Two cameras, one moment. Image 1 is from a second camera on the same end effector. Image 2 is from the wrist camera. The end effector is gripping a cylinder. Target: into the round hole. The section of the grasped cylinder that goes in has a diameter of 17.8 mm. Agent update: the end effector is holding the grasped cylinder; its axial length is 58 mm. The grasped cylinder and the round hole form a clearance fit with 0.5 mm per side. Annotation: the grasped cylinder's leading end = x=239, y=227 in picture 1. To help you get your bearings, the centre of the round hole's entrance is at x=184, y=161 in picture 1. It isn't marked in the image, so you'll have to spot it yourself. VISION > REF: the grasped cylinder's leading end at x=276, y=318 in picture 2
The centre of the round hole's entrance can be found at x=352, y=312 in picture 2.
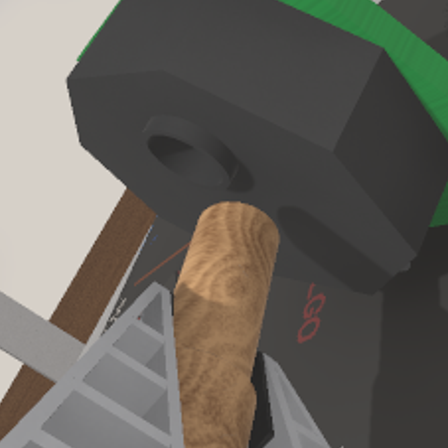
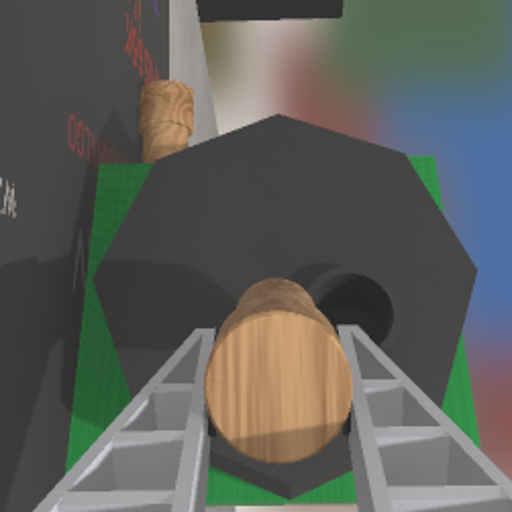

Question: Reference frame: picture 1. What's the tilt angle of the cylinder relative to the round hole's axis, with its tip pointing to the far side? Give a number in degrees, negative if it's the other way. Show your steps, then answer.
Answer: If it were straight, the cylinder would be seen about 71° from end-on
It's seen about 45° from end-on
Its rear end leans 71 - 45 = 26° to the near side, so its tip points to the far side
Final answer: 26
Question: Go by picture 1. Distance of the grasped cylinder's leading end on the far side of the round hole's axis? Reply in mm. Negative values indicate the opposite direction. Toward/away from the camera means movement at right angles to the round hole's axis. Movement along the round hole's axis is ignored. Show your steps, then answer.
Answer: Picture 1: tip at x=239, y=227, round hole at x=184, y=161
Picture 2: tip at x=276, y=318, round hole at x=352, y=312
Let g be the gap along the axis, d the offset away from picture 1's camera, and s the offset to the right in picture 1
s ≈ 17.5 mm
In picture 1 it looks 6.2 mm out along the axis: 0.93 g + 0.37 d - 0.02 s = 6.2
In picture 2 it looks -5.4 mm out along the axis: 0.33 g + 0.79 d - 0.51 s = -5.4
Solving: g = 6.3 mm, d = 1.8 mm
Final answer: 1.8
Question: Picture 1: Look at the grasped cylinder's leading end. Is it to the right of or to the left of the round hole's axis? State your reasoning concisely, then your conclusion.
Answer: Tip at x=239, y=227, round hole at x=184, y=161
Gap along the axis ≈ 6.5 mm
Pushed straight in, it lands at x=252, y=202
Its miss has a component of 79.8 px right
Scale that way ≈ 4.56 px/mm
Offset = 79.8 / 4.56 = 17.5 mm
Final answer: right
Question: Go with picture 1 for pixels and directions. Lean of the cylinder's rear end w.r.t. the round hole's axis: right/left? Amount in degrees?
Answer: right, 7°
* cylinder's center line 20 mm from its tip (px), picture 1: x=220, y=297
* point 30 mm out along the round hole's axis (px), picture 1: x=114, y=279
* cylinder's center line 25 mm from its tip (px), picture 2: x=276, y=341
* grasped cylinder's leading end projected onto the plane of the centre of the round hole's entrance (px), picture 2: x=276, y=327
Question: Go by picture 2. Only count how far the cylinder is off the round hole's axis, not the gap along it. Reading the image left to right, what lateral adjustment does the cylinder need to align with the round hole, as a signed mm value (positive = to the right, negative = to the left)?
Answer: +16.6 mm
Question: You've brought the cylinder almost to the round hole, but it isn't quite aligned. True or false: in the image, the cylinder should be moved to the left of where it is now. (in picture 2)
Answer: False
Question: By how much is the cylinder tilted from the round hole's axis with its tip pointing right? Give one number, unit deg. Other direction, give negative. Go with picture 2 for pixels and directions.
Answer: -4
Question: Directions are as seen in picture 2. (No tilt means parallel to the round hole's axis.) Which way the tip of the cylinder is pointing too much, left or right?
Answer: It points too much to the left.
